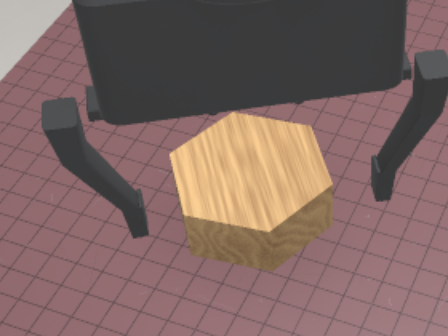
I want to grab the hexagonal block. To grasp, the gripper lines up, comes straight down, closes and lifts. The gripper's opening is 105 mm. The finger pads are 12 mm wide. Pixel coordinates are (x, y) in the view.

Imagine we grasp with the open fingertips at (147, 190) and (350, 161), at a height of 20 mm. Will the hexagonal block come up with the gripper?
Yes.
